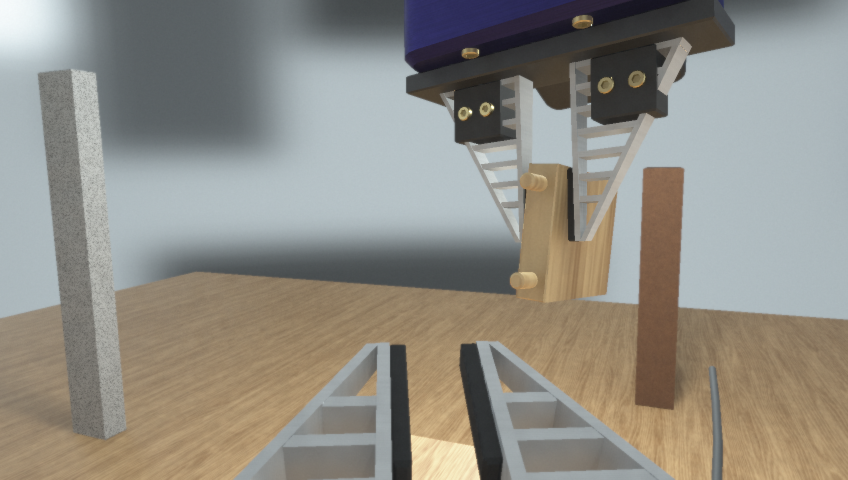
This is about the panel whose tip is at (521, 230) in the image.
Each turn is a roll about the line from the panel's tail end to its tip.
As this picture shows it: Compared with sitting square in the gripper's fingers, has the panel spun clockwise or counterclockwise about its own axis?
clockwise

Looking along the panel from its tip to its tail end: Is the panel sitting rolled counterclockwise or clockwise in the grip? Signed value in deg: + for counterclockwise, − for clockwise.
-7

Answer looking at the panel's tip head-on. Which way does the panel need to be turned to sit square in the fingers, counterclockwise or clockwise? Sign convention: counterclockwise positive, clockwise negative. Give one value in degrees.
7

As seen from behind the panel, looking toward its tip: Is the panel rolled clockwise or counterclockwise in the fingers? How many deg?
7 degrees counterclockwise
